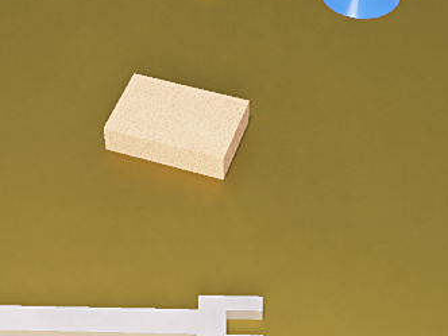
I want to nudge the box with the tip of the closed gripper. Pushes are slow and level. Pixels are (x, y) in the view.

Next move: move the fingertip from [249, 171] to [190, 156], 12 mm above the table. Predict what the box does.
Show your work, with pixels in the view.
In the view, it goes mostly left.
The center of mass is at [177, 125].
The push's line passes below the center of mass.
Pushing left, below the center of mass, turns it clockwise.
Answer: It slides, and turns clockwise by about 25° (seen from above).
